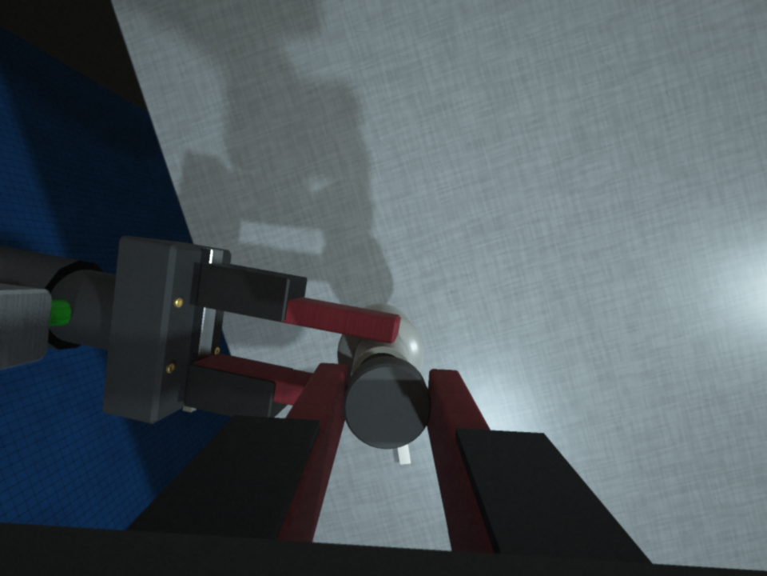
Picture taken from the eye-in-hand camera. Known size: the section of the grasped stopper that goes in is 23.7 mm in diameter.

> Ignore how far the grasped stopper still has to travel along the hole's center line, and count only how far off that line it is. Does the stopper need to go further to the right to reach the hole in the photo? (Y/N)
N
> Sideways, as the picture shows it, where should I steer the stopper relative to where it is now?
Further left
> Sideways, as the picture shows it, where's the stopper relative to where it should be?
Too far right
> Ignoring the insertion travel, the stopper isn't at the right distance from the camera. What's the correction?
Move it farther from the camera.
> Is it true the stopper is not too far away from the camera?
Yes
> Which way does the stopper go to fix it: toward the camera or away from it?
Away from the camera, 1 mm.
